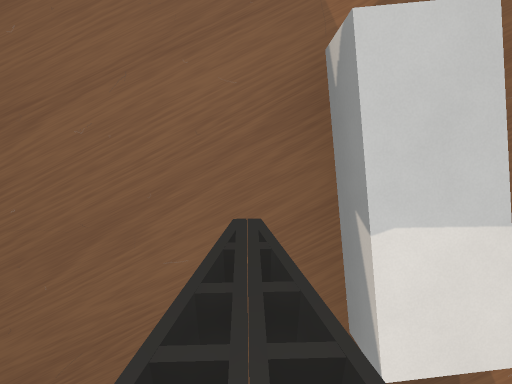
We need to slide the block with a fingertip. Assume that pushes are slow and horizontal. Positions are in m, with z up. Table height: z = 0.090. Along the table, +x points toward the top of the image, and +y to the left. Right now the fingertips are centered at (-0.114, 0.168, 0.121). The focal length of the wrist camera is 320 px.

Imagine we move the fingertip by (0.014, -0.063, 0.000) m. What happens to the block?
It slides along with almost no turn.

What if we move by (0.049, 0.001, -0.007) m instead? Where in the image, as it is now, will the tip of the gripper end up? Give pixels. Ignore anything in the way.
(245, 98)

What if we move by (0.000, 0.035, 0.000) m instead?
(143, 238)
